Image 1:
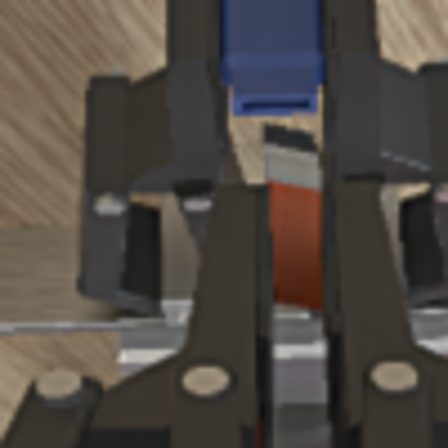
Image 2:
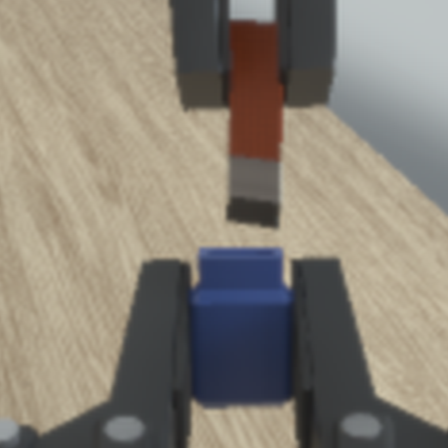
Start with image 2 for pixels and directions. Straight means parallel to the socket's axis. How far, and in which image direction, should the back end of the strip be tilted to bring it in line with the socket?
2° to the left
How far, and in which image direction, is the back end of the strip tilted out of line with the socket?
2° to the right
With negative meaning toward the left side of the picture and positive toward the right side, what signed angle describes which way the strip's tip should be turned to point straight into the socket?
+2°
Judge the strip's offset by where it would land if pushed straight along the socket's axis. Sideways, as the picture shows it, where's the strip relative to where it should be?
Too far right
